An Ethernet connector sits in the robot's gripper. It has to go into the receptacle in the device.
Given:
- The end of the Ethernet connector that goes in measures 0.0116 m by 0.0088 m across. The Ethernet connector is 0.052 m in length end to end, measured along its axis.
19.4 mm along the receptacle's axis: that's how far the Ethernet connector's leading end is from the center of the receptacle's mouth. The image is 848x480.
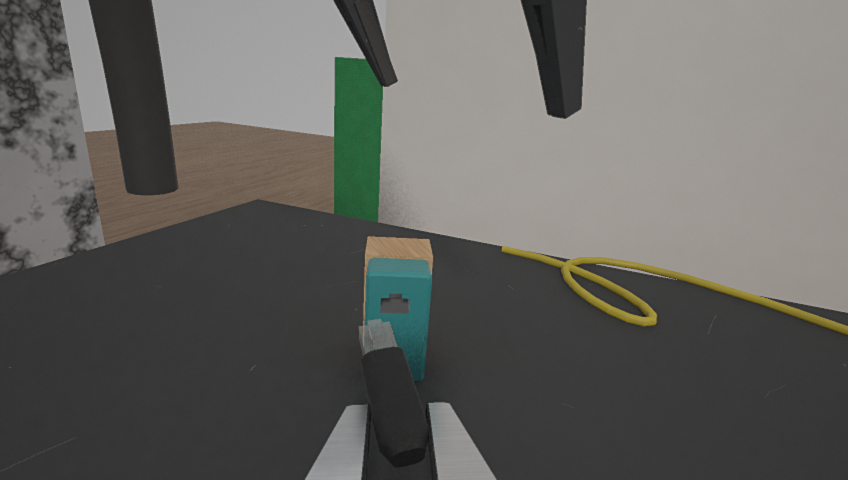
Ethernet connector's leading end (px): [374, 329]
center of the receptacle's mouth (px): [395, 305]
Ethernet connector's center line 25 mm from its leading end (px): [388, 383]
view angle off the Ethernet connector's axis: 48 degrees
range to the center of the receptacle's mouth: 19.8 cm
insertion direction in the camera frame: [-0.06, -0.36, 0.93]
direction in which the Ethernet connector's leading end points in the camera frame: [-0.28, -0.61, 0.75]
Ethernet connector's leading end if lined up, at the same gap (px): [395, 329]
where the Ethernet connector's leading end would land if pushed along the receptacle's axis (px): [375, 305]
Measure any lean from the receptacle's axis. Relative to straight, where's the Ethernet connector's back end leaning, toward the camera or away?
It's leaning away from the camera.
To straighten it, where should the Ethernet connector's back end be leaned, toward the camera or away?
It should be leaned toward the camera.
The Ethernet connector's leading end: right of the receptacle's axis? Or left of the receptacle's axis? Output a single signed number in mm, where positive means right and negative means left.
-7.9
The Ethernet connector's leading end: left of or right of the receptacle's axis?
left
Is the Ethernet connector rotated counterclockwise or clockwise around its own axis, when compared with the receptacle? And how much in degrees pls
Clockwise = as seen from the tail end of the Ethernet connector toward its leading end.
counterclockwise, 3 degrees
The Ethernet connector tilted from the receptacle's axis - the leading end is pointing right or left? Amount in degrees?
left, 14 degrees
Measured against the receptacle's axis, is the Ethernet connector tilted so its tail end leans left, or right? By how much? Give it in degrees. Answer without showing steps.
right, 14 degrees
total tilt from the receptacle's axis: 22 degrees
